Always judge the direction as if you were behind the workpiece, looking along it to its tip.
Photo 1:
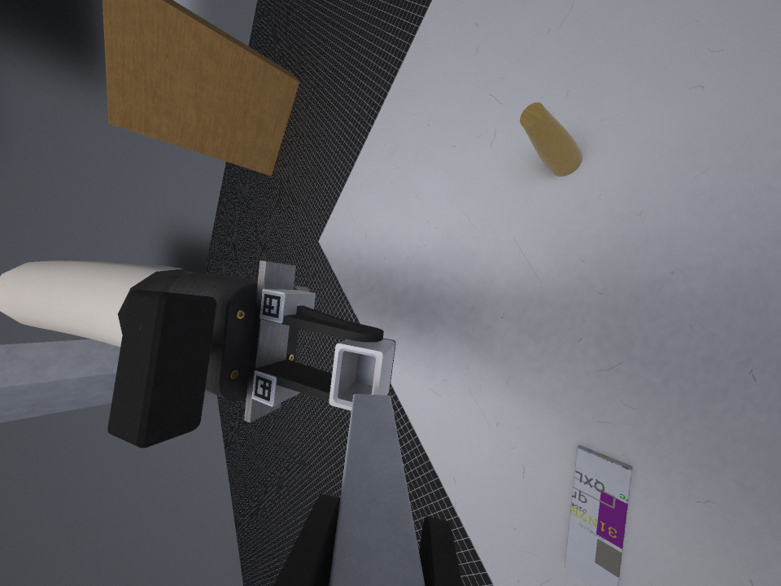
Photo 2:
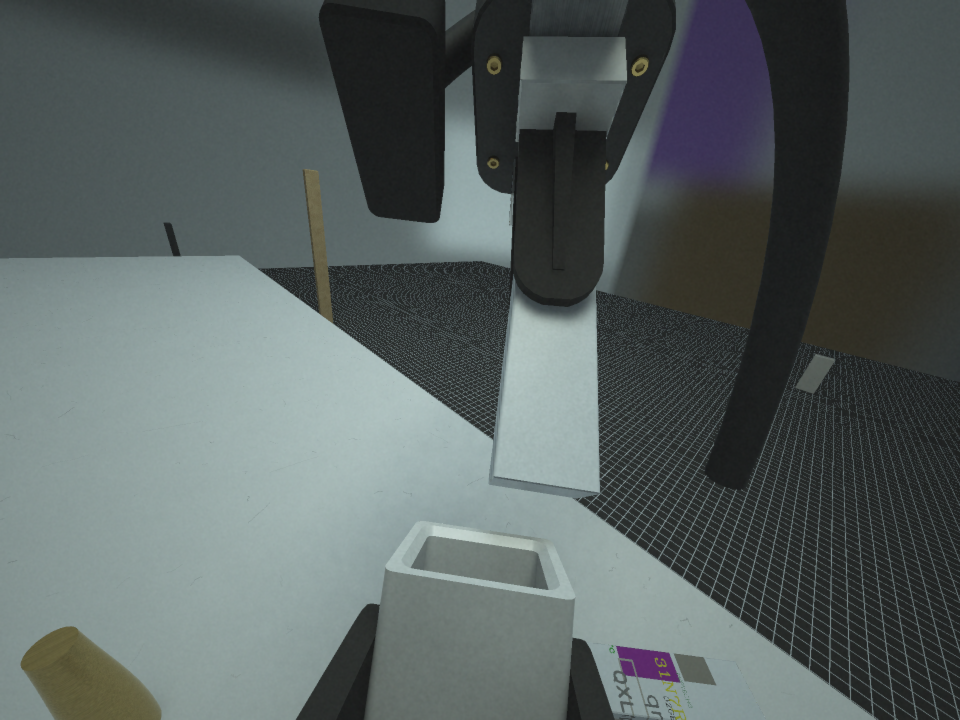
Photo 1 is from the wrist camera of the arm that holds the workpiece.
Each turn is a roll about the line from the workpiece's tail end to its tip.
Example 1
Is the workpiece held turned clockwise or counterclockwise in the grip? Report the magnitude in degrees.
3° counterclockwise
